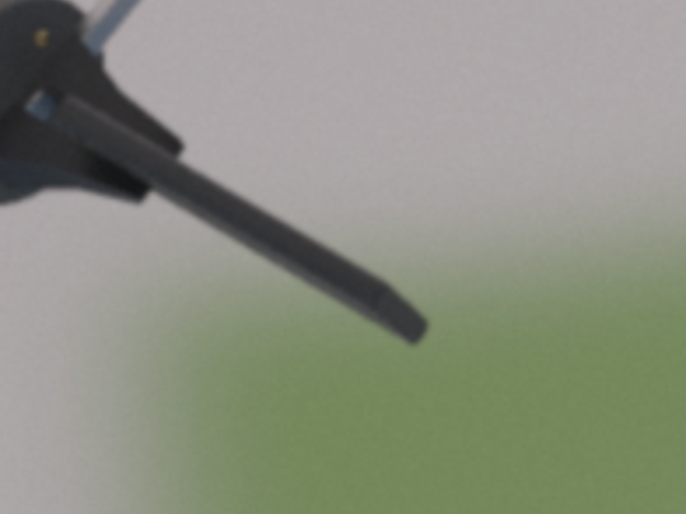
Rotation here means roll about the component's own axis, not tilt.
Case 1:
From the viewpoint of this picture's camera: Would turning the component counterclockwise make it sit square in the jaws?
no

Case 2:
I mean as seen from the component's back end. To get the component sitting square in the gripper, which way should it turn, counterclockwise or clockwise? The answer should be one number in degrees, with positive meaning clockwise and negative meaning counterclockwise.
-12
